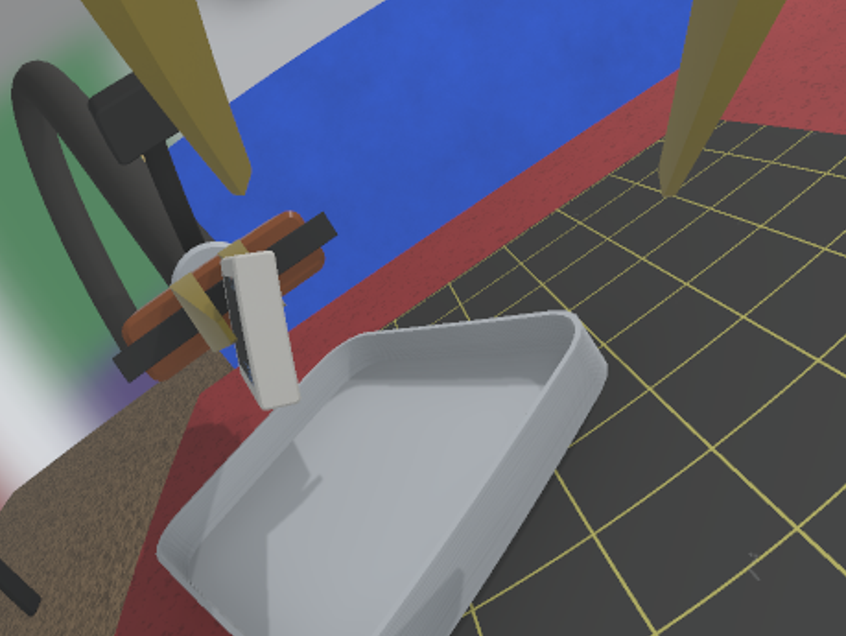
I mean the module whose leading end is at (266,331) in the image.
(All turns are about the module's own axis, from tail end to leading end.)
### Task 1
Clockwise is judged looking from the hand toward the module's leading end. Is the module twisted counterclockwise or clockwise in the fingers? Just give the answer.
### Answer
counterclockwise
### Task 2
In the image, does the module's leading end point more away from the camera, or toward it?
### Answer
toward
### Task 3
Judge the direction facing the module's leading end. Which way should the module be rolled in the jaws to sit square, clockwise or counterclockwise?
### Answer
counterclockwise
